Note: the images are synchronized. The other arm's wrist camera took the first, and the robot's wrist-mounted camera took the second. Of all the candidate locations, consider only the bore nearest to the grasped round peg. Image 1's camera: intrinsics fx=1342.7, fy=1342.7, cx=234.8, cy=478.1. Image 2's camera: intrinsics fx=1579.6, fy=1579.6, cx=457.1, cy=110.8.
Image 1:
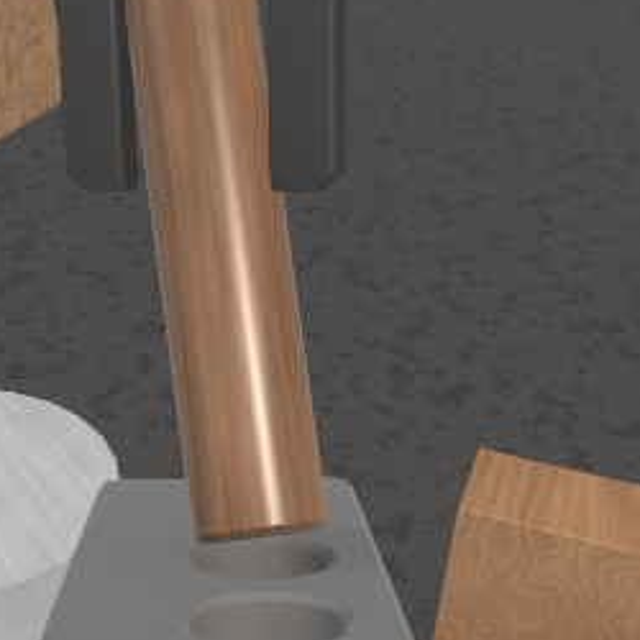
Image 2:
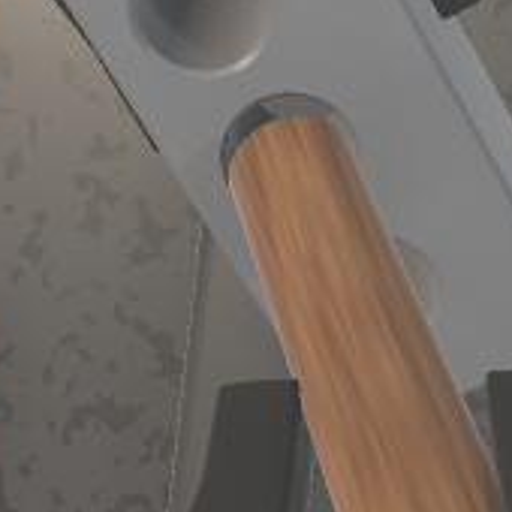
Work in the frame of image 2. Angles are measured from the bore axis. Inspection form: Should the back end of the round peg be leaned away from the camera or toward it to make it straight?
The back end should be leaned 10° toward the camera.
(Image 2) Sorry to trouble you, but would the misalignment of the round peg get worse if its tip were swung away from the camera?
No
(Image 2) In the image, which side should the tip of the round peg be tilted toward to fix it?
Right
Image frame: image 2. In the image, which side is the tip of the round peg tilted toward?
Left
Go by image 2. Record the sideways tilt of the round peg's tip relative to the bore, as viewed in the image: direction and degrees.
Left, 16°
